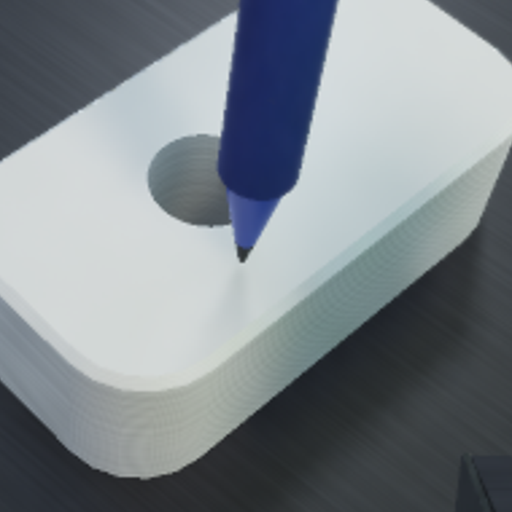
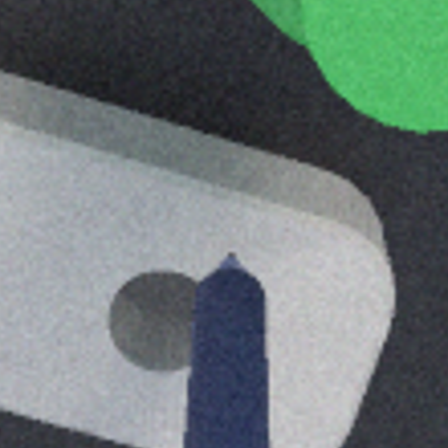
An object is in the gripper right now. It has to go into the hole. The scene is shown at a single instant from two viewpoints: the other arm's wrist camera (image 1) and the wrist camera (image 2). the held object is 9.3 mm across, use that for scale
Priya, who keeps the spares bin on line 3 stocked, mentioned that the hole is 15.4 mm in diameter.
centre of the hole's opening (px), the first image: [206, 179]
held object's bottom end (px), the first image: [241, 260]
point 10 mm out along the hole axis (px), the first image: [213, 127]
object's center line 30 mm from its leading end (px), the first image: [273, 87]
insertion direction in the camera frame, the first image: [-0.05, 0.53, 0.85]
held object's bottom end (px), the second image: [231, 255]
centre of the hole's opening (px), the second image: [162, 322]
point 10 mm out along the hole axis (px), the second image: [160, 349]
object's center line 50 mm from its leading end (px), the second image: [227, 408]
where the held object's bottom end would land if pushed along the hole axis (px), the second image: [231, 253]
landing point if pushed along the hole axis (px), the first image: [241, 264]
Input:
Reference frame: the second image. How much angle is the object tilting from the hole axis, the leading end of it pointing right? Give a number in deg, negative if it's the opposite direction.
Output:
1
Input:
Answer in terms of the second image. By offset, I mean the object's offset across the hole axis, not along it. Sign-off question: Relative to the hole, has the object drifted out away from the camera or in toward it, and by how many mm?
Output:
In toward the camera, 10.5 mm
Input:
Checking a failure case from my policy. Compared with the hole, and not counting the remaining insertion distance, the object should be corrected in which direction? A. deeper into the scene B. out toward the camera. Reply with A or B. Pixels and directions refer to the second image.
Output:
A
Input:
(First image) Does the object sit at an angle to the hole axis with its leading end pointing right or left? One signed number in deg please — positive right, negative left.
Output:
0
